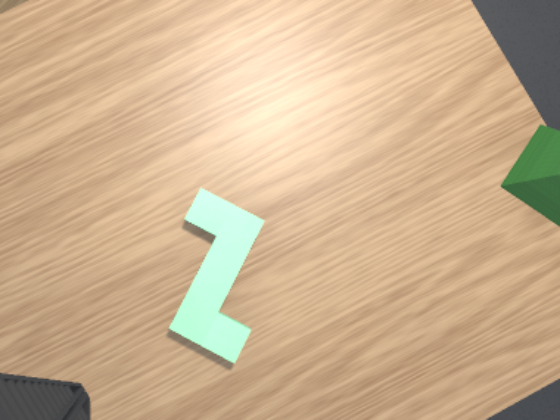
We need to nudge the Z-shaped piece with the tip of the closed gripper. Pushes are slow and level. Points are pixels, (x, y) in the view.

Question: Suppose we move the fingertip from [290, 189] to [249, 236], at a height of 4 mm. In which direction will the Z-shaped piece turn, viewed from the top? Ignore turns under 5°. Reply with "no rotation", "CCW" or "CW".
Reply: no rotation
